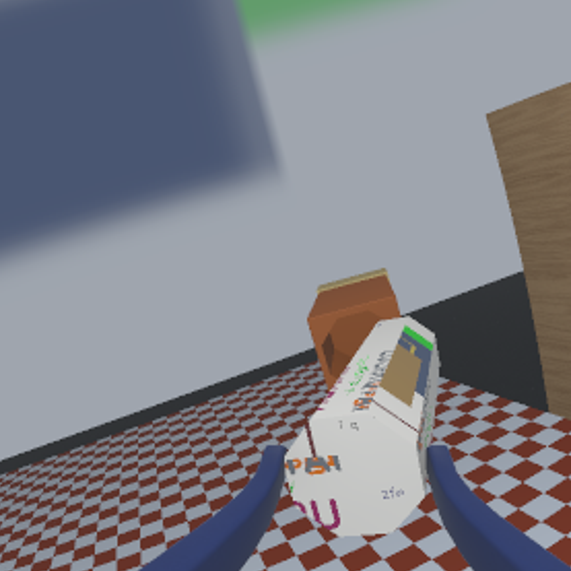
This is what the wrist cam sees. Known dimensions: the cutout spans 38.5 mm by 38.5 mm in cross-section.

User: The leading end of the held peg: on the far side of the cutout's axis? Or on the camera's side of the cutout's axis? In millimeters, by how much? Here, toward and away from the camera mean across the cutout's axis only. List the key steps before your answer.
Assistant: Tip at (400, 354), cutout at (362, 350)
Gap along the axis ≈ 7.8 mm
Pushed straight in, it lands at (399, 350)
Its miss has a component of 6.3 px away from the camera
Scale that way ≈ 1.93 px/mm
Offset = 6.3 / 1.93 = 3.3 mm
So: Far side, 3.3 mm
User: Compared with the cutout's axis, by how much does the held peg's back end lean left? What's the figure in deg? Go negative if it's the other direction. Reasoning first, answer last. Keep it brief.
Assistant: Tip at (400, 354)
50 mm back along its center line: (387, 388)
If it were straight, that would be at (410, 388)
The difference has a component of 22.3 px left
At about 2.53 px/mm, that's 22.3 / 2.53 = 8.8 mm
Its back end leans asin(8.8 / 50) = 10° that way, so its tip points right
So: 10
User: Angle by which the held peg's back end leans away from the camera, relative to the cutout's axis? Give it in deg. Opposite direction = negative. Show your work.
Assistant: Tip at (400, 354)
50 mm back along its center line: (387, 388)
If it were straight, that would be at (410, 388)
The difference has a component of 3.8 px towards the camera
At about 2.37 px/mm, that's 3.8 / 2.37 = 1.6 mm
Its back end leans asin(1.6 / 50) = 2° that way, so its tip points away from the camera
So: -2
